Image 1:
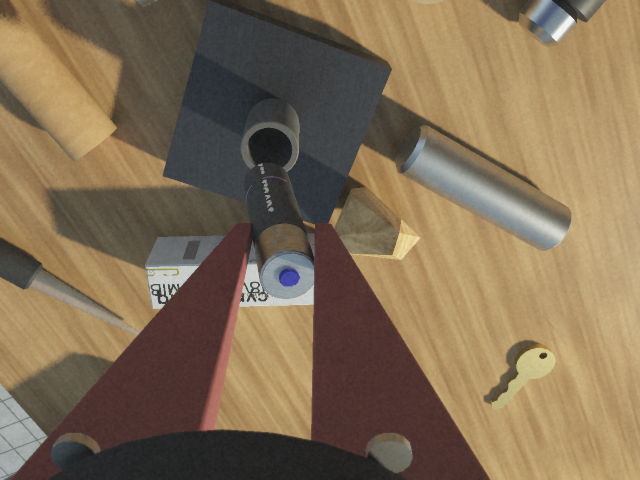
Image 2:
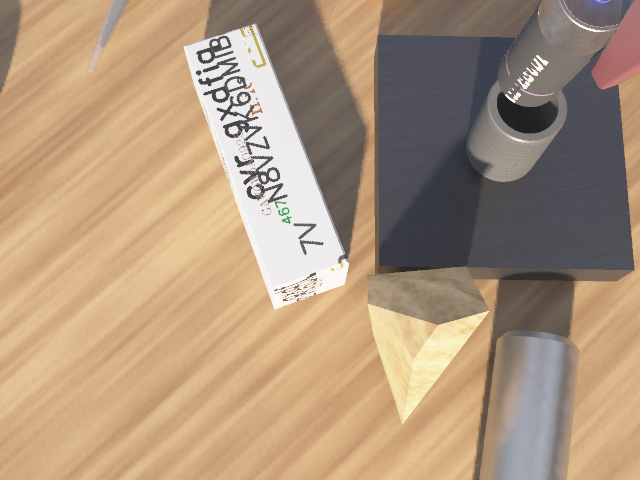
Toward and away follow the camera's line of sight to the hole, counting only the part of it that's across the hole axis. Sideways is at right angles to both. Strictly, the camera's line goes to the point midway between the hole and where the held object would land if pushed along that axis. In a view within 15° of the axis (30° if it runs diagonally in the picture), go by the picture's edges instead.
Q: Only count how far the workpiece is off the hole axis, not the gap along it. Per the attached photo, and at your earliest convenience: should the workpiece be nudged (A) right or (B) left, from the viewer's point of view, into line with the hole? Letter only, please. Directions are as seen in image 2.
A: A

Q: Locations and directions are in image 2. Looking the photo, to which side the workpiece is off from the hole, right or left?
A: Left

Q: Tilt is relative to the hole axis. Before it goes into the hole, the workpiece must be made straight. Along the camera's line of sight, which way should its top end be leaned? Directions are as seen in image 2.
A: Away from the camera

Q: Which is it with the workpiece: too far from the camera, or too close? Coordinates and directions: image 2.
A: Too close to the camera, 3 mm.

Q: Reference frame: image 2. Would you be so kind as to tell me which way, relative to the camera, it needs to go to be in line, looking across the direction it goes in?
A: Away from the camera

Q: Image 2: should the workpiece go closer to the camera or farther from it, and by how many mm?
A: farther from the camera, 3 mm
